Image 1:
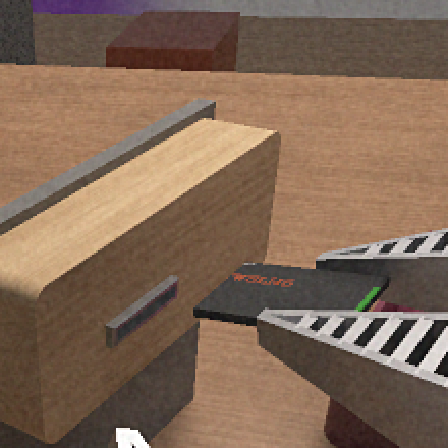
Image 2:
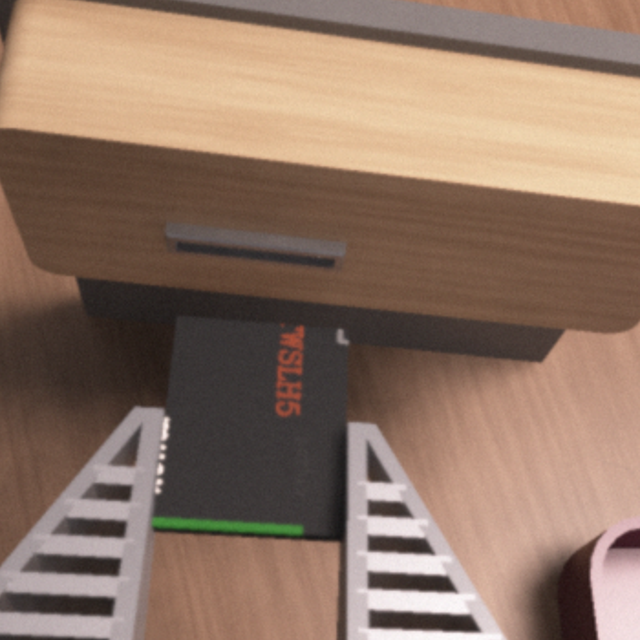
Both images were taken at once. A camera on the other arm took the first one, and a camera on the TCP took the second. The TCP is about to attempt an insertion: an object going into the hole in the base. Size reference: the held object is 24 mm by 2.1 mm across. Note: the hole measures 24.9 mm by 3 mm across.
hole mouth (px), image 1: (147, 312)
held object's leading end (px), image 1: (220, 288)
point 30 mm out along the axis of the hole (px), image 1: (262, 352)
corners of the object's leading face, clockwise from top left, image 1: (192, 307), (245, 261), (246, 269), (193, 316)
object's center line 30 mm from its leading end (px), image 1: (357, 305)
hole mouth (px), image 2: (255, 255)
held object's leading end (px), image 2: (263, 326)
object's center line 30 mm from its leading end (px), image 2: (249, 520)
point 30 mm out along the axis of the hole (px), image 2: (237, 434)
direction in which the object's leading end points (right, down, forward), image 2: [0.00, -0.88, 0.48]
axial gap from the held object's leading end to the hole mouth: 17 mm
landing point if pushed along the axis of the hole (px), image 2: (273, 220)
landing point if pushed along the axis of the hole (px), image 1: (154, 267)

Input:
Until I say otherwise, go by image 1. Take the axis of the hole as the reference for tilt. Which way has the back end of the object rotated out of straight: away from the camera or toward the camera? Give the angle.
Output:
Toward the camera, 4°

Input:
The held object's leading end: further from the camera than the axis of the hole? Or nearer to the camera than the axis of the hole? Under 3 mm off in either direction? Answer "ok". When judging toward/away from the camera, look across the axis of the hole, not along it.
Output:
nearer

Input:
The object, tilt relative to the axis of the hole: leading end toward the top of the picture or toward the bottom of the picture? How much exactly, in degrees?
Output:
down, 8°

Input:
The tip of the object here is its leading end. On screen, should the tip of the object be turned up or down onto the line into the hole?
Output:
up
